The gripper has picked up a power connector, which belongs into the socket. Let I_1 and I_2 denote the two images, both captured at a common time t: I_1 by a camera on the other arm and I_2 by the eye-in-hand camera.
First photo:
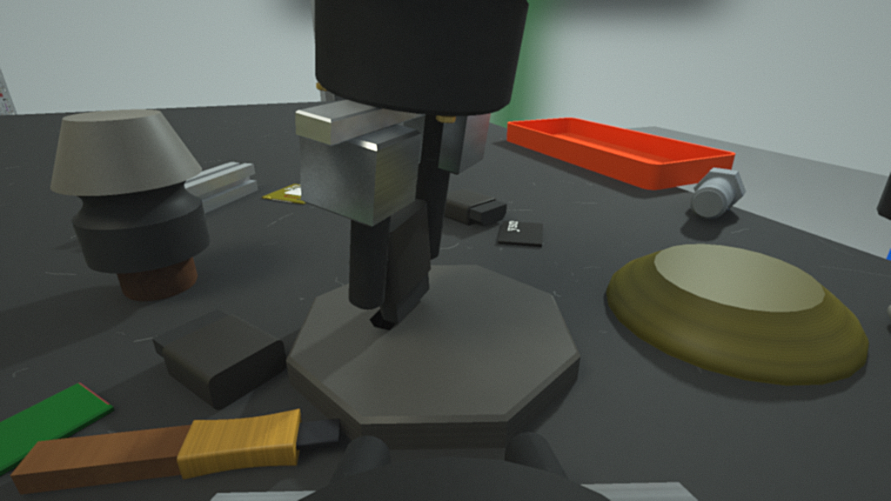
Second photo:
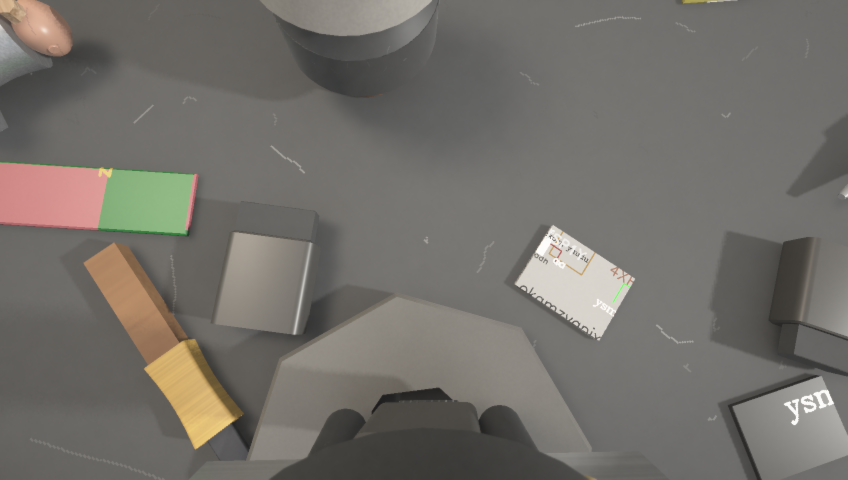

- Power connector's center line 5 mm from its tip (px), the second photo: (428, 422)
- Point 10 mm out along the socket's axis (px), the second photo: (413, 417)
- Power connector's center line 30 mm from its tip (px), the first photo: (396, 233)
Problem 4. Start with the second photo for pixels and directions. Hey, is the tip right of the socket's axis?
Yes
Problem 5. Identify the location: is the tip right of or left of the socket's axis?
Right
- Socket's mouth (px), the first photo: (392, 311)
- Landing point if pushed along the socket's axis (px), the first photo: (403, 306)
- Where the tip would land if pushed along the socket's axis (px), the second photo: (429, 416)
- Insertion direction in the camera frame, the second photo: [-0.03, 0.17, 0.98]
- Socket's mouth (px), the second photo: (413, 409)
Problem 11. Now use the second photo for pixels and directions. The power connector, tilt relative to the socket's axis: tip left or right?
Right
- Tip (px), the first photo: (403, 303)
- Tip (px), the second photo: (429, 418)
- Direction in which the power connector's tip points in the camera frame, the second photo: [0.09, 0.15, 0.98]
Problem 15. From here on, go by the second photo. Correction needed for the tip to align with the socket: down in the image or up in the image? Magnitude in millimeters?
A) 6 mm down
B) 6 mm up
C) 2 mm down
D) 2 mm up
D
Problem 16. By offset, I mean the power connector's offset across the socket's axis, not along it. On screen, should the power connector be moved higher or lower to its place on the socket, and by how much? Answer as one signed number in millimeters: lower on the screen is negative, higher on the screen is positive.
+2 mm
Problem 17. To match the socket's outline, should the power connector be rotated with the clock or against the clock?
against
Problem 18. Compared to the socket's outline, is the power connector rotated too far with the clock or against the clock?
with
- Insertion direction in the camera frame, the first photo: [0.00, 0.91, 0.41]
